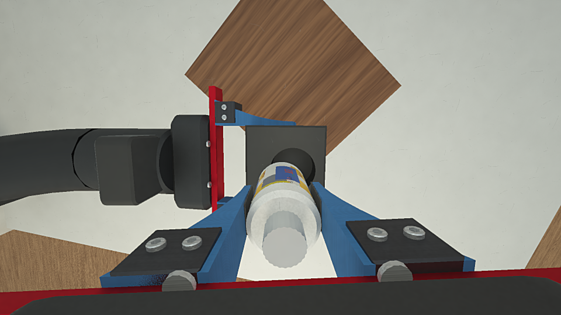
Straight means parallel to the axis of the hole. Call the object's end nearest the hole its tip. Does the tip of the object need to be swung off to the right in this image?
Yes.

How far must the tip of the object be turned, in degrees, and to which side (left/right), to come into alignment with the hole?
3 degrees, right

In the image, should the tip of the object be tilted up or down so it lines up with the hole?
down

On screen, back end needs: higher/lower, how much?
Higher, 4°

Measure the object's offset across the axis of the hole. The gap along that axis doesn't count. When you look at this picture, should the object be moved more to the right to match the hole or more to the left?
right

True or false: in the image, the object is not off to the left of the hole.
False

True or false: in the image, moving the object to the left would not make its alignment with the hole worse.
False

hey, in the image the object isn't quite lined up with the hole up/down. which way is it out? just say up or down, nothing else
down
